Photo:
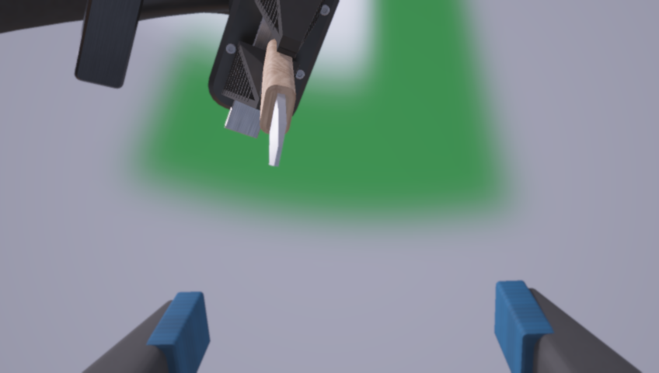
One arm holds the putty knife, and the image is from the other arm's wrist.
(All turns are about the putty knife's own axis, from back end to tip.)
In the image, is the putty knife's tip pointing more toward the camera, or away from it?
Toward
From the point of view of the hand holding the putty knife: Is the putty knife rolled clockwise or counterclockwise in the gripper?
Clockwise
